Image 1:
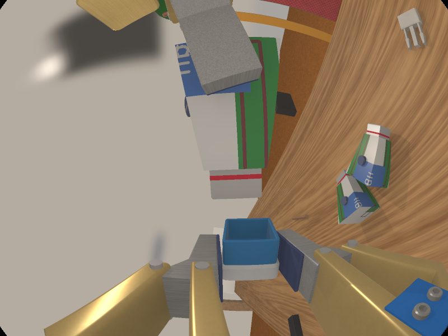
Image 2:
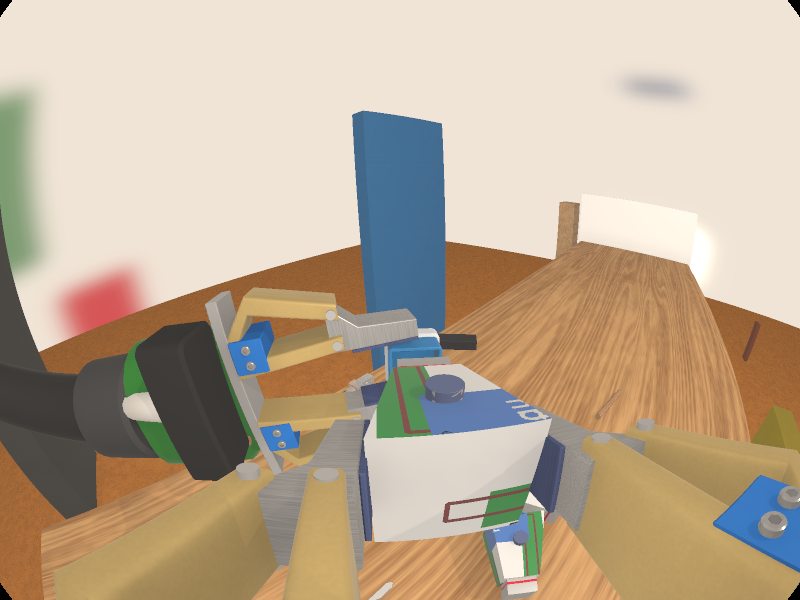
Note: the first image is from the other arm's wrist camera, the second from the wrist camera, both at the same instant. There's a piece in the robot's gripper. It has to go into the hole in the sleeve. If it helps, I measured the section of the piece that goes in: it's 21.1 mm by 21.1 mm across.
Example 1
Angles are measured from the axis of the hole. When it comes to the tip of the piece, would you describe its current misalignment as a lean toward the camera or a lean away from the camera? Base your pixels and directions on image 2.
Away
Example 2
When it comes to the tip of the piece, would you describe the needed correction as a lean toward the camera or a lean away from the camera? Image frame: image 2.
Toward
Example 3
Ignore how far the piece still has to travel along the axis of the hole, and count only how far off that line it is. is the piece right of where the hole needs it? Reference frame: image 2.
yes
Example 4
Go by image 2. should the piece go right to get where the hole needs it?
no
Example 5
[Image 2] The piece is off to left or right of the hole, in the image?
Right
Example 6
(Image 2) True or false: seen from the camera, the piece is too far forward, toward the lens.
True
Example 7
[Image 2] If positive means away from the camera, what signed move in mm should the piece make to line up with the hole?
+6.3 mm
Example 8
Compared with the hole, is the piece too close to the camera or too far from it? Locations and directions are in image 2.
Too close
